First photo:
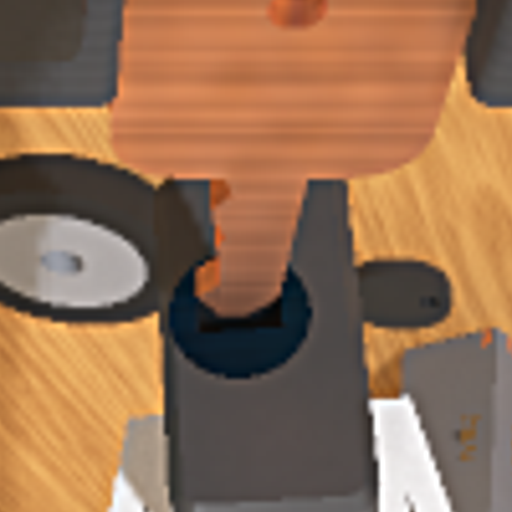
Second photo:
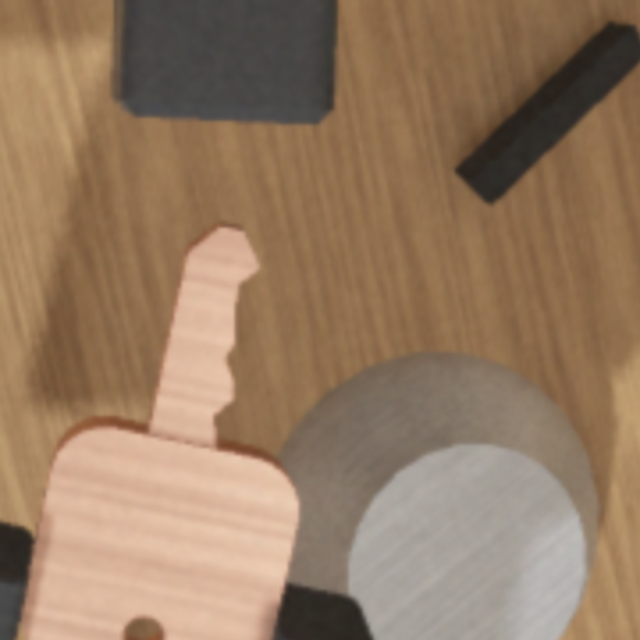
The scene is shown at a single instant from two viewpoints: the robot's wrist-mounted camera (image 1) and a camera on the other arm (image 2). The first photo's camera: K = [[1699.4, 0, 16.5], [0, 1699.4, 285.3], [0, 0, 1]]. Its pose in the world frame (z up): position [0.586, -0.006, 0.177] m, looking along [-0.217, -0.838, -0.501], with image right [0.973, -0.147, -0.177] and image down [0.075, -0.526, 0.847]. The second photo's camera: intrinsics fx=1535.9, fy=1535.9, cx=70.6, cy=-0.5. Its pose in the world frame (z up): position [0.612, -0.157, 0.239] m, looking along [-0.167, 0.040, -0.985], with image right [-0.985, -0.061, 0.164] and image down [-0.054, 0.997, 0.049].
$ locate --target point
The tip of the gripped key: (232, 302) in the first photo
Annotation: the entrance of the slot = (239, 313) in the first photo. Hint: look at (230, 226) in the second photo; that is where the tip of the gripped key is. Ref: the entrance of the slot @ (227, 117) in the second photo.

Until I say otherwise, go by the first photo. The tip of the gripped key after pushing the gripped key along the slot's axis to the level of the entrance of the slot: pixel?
(237, 350)
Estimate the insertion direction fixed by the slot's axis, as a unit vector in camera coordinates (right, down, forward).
[0.16, 0.44, 0.88]
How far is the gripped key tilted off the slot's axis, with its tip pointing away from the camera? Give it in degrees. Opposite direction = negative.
-6
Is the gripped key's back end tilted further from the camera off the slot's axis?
Yes
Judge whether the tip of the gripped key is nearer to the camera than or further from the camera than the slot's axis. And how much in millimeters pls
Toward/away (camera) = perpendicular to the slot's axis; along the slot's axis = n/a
Nearer, 3.7 mm
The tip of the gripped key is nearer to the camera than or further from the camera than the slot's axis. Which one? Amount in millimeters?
Nearer, 3.7 mm
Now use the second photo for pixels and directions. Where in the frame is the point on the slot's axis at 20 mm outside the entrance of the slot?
(218, 327)
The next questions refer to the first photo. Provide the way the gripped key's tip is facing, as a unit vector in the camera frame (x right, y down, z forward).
[0.00, 0.54, 0.84]
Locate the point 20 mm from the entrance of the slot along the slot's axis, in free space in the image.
(227, 207)
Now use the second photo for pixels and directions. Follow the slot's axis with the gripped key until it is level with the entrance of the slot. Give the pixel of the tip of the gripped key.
(235, 118)
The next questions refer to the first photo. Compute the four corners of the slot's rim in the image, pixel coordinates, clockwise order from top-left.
(196, 300), (280, 293), (283, 327), (198, 333)
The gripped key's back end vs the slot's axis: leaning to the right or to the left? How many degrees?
Right, 10 deg
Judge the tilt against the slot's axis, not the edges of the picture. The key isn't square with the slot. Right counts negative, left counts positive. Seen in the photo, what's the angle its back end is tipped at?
-10°
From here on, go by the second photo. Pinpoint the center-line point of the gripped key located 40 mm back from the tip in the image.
(141, 637)
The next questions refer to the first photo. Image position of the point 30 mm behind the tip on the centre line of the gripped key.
(277, 75)
